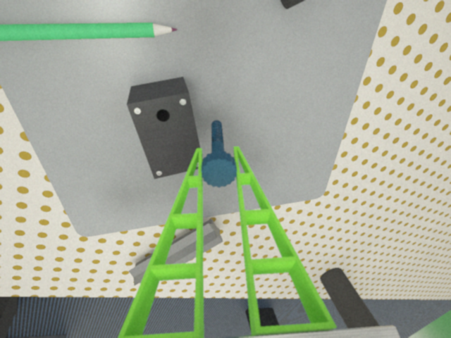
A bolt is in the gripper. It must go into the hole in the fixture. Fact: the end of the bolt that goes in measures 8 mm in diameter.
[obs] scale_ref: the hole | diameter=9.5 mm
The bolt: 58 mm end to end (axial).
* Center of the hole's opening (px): [163, 115]
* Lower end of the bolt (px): [216, 124]
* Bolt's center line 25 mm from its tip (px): [217, 142]
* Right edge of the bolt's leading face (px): [221, 123]
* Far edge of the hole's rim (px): [165, 121]
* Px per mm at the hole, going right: 1.4
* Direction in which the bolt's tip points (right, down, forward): [-0.05, -0.59, 0.81]
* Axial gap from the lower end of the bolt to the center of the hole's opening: 10 mm
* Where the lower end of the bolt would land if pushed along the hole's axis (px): [213, 119]
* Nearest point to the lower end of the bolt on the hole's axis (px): [163, 121]
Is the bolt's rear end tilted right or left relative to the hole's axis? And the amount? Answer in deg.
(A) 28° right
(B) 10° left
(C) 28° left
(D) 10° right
B
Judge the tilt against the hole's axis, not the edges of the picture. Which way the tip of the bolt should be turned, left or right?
It should be turned to the left.
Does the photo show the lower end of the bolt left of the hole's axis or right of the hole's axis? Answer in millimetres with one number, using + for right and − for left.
35
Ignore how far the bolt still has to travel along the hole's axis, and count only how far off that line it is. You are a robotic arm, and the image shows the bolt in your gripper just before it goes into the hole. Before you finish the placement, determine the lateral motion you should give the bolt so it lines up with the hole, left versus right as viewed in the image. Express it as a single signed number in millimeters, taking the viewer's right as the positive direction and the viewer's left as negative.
-35 mm
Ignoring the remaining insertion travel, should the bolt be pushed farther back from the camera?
No.
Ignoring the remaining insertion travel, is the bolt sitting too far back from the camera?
Yes.
